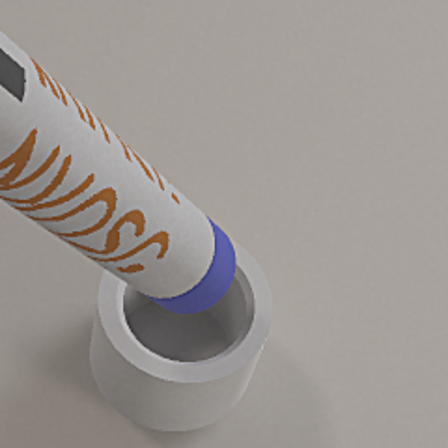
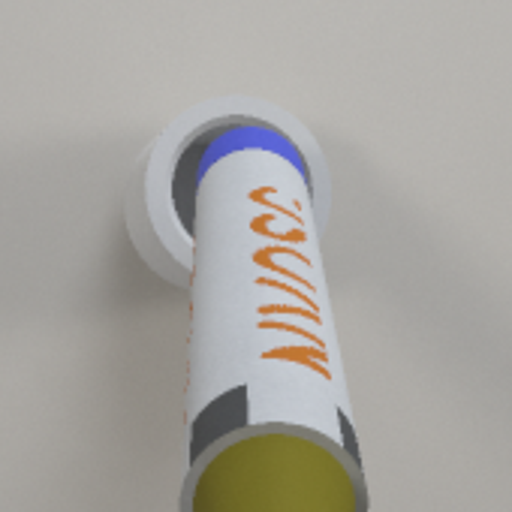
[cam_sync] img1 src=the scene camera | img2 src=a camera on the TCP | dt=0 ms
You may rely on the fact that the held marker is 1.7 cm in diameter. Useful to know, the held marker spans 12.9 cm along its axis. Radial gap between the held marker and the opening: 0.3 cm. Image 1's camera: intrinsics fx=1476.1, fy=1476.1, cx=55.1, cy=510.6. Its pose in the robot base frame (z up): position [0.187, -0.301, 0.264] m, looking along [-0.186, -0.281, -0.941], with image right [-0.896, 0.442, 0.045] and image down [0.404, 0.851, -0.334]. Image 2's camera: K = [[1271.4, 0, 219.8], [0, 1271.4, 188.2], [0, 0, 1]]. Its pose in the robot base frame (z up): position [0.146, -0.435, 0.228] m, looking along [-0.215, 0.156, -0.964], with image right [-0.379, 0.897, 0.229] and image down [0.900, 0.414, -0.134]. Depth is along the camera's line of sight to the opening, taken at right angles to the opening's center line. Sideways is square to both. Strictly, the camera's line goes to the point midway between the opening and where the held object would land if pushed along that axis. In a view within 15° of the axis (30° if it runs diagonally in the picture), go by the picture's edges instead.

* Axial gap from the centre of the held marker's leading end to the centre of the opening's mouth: 10.6 mm
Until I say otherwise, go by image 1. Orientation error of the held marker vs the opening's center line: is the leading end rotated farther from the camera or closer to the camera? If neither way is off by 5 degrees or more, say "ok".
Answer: Farther
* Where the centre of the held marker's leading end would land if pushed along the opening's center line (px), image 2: [234, 185]
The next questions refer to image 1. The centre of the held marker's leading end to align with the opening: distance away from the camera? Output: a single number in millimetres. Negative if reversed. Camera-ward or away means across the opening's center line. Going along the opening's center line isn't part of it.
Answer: -1.1
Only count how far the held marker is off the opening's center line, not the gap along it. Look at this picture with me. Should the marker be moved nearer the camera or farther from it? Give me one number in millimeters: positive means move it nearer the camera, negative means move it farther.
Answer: +1.1 mm
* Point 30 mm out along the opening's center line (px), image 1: [208, 217]
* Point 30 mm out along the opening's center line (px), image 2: [290, 162]
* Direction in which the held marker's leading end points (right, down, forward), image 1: [0.41, 0.10, 0.91]
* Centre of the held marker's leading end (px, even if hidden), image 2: [250, 176]
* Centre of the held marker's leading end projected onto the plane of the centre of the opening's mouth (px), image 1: [184, 296]
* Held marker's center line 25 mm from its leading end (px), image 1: [141, 229]
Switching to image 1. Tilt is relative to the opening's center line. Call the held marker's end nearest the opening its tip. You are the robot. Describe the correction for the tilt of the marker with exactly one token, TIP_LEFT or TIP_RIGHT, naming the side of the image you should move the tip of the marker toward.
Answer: TIP_LEFT
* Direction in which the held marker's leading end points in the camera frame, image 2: [0.00, -0.32, 0.95]
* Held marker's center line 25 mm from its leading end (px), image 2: [254, 231]
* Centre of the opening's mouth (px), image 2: [240, 189]
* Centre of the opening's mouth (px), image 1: [185, 302]
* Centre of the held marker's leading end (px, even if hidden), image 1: [191, 268]
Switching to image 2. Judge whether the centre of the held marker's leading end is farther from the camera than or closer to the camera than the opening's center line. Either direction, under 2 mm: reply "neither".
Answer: neither
